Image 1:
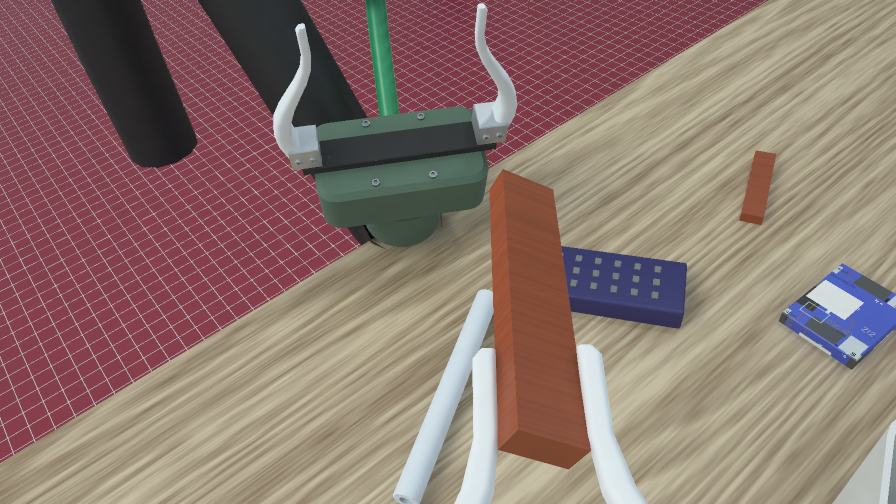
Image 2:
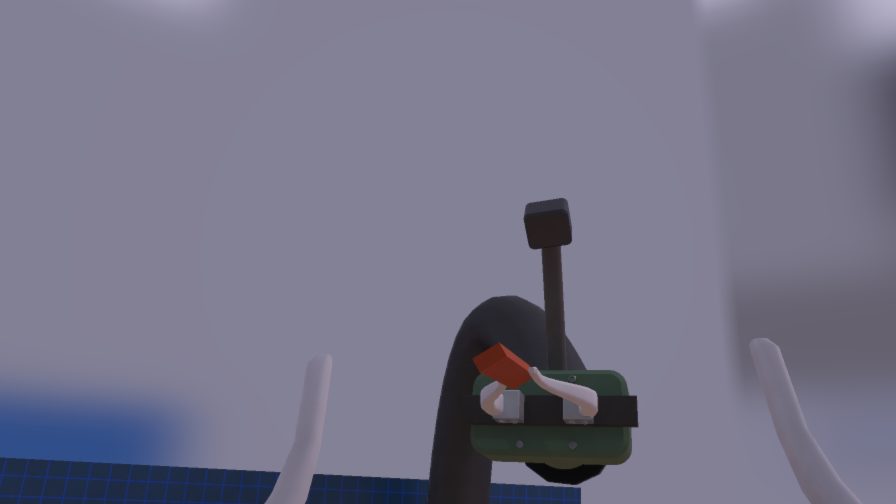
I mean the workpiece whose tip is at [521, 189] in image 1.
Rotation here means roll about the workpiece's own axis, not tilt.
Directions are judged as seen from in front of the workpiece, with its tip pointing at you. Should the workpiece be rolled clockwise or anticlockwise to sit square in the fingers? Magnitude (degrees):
Clockwise, 30°

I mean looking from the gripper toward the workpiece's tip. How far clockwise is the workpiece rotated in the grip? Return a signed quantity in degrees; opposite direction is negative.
+30

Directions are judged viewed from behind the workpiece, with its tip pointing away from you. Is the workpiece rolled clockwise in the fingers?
Yes
